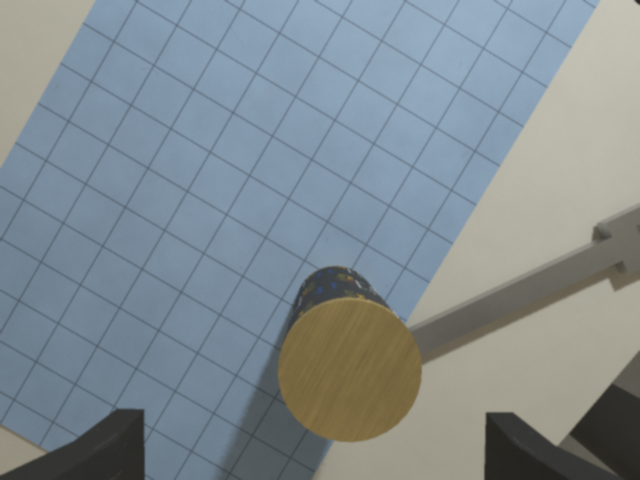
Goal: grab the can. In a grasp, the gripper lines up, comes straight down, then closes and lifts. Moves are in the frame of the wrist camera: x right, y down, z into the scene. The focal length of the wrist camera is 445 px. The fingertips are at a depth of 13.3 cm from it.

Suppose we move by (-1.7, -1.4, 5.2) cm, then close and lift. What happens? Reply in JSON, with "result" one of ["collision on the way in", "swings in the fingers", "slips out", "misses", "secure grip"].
{"result": "collision on the way in"}
